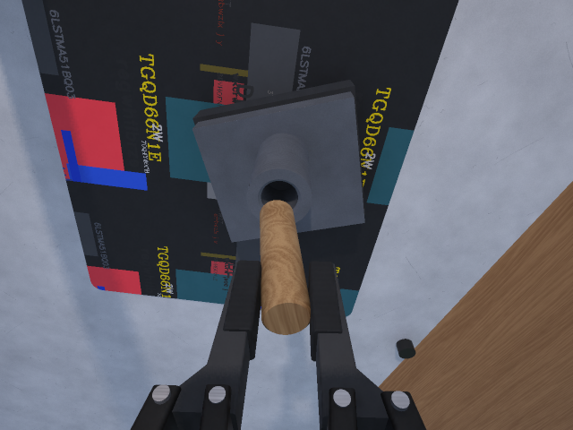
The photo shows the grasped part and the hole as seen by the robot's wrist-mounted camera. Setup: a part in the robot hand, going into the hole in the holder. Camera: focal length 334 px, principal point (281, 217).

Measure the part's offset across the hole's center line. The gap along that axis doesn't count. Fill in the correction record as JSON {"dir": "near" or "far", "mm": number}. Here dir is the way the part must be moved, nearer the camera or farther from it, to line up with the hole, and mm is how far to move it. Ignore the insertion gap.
{"dir": "far", "mm": 4.8}

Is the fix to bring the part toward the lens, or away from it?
Away from the lens, 4.8 mm.

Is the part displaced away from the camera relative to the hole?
No

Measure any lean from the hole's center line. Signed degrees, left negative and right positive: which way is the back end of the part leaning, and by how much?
+5.7°

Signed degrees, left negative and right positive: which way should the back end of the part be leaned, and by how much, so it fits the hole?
-5.7°

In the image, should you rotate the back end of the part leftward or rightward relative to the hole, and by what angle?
Leftward, 5.7°
